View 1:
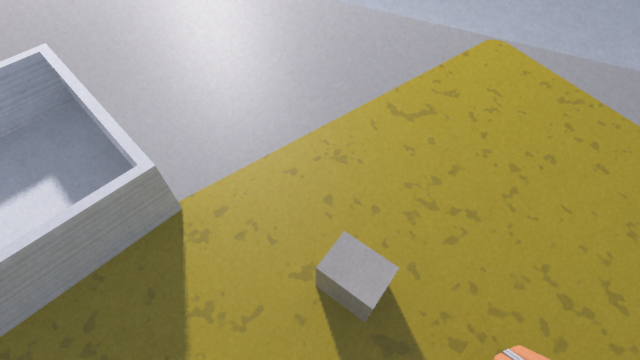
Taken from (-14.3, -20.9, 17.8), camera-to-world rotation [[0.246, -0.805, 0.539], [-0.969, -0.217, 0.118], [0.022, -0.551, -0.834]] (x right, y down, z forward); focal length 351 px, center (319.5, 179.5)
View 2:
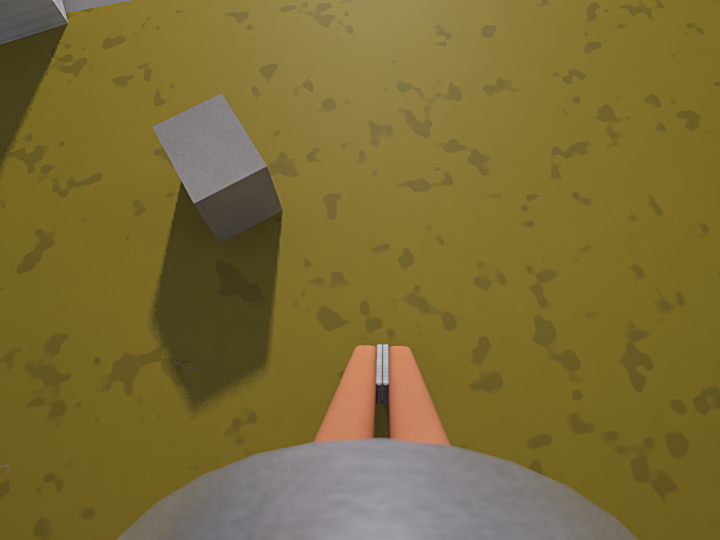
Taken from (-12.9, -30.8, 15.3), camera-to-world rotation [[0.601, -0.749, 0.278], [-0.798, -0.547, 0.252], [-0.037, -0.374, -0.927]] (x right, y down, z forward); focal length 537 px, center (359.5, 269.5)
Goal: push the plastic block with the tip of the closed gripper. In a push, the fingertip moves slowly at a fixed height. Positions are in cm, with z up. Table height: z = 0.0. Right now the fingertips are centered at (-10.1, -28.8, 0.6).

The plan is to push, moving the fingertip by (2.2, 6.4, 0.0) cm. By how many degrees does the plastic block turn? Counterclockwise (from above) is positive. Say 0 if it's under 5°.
16

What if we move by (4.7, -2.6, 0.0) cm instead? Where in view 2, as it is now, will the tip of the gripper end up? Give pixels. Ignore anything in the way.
(549, 278)
